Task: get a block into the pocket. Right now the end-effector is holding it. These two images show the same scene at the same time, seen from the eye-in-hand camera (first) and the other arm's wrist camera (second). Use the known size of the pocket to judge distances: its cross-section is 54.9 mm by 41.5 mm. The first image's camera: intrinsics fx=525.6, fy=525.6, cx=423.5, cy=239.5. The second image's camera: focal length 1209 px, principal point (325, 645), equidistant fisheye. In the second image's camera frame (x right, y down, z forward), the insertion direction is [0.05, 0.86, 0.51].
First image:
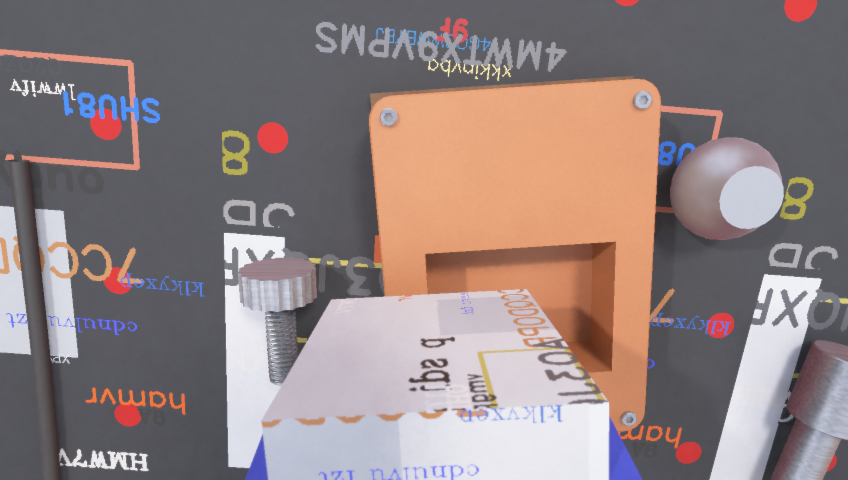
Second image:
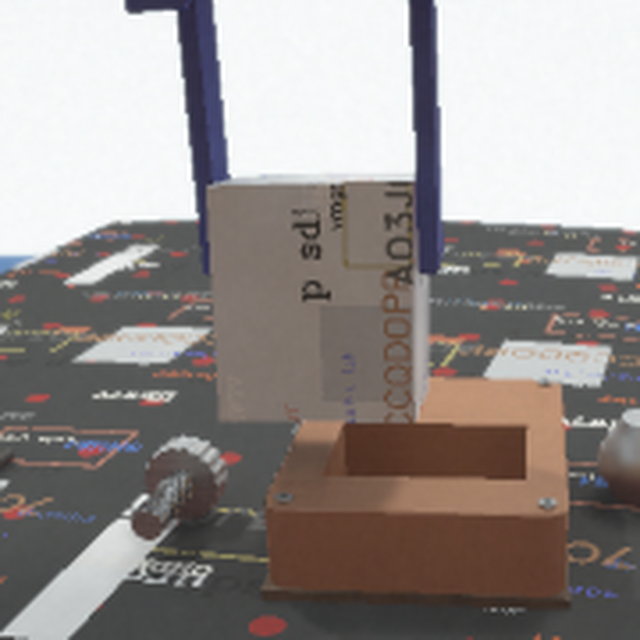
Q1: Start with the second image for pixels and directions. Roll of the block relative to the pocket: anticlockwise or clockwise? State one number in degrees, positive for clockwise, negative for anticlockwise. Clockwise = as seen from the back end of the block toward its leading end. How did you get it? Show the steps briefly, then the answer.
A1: Across its leading end, its midline runs from (236, 402) to (422, 405)
Matched to the pocket, that would run from (236, 402) to (422, 404)
So it's rolled about 1° clockwise
Answer: +1
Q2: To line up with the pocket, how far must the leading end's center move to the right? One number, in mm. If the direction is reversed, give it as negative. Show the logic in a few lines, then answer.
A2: Leading end at (328, 403), pocket at (429, 449)
Gap along the axis ≈ 15.4 mm
Pushed straight in, it lands at (331, 455)
Its miss has a component of 98.4 px to the left
Scale that way ≈ 3.56 px/mm
Offset = 98.4 / 3.56 = 27.6 mm
Answer: +27.6
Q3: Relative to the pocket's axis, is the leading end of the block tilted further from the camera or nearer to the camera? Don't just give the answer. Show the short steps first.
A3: If it were straight, the block would be seen about 71° from end-on
It's seen about 76° from end-on
Its back end leans 76 - 71 = 5° further from the camera, so its leading end points nearer to the camera
Answer: nearer
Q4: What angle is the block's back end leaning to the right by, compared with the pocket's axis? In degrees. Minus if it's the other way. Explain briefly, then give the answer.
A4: Leading end at (328, 403)
50 mm back along its center line: (322, 223)
If it were straight, that would be at (318, 225)
The difference has a component of 3.2 px to the right
At about 3.8 px/mm, that's 3.2 / 3.8 = 0.8 mm
Its back end leans asin(0.8 / 50) = 1° that way, so its leading end points to the left
Answer: +1
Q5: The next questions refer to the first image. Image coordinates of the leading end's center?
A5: (432, 362)
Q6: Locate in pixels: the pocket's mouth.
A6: (521, 314)
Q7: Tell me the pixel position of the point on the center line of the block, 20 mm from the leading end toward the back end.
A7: (434, 397)
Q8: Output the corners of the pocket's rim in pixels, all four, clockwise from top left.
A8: (424, 253), (616, 241), (611, 371), (433, 382)
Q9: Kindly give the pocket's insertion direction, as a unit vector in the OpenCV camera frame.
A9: [-0.01, -0.26, 0.96]
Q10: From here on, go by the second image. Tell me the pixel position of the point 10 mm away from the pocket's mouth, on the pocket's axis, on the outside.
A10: (428, 415)
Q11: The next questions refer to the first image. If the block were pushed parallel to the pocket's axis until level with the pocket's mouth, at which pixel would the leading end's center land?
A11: (431, 337)
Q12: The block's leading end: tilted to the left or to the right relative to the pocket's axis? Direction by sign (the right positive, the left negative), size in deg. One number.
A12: -1
